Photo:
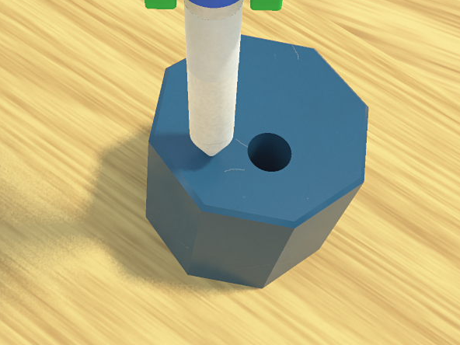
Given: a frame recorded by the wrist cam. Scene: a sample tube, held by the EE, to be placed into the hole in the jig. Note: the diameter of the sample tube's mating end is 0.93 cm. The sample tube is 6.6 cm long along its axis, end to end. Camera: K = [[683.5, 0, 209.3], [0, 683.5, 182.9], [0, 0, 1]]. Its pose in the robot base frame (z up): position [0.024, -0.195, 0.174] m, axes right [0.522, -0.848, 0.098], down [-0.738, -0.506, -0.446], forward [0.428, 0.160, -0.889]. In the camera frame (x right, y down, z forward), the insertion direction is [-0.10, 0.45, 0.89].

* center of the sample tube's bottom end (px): x=211, y=151
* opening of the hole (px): x=269, y=152
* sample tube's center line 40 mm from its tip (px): x=212, y=33
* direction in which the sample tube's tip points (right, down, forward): [0.00, 0.46, 0.89]
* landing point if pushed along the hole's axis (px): x=211, y=152

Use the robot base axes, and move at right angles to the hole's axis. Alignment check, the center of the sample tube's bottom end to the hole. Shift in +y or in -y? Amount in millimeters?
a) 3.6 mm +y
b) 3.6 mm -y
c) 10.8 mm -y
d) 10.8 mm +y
c

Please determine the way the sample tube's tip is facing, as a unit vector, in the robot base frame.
[0.04, -0.08, -1.00]

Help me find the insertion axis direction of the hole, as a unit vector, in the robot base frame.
[0.00, 0.00, -1.00]

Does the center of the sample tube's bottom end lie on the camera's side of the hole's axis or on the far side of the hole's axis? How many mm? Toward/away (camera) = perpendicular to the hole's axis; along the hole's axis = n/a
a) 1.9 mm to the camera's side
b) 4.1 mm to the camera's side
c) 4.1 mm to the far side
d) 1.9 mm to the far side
b

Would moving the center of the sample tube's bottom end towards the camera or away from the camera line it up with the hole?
away

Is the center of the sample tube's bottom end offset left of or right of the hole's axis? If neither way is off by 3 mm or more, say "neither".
left

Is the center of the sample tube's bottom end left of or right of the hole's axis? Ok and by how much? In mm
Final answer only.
left, 12.5 mm

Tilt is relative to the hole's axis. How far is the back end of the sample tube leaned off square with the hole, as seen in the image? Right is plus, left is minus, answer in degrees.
-5.3°

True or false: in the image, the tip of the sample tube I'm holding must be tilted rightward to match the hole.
False
